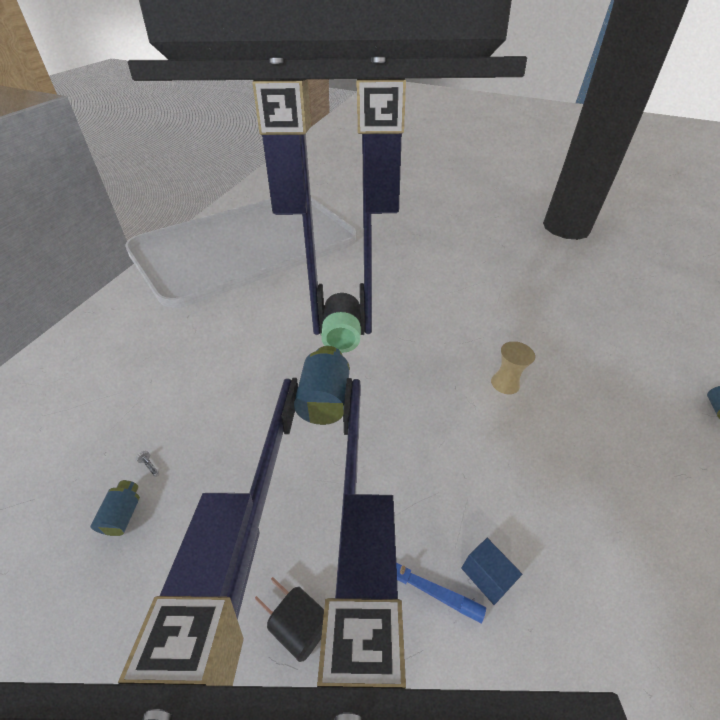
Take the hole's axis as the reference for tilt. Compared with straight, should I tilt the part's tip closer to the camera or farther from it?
Closer to the camera.

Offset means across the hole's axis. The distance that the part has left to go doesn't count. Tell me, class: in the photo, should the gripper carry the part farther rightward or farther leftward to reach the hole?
It should carry it farther rightward.

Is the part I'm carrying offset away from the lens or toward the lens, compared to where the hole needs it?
It's offset away from the lens.

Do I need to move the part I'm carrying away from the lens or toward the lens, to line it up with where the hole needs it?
I need to move it toward the lens.

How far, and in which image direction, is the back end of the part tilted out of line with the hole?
4.1° to the left

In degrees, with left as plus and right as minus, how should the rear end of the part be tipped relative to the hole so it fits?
-4.1°

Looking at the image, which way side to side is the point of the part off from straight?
Right
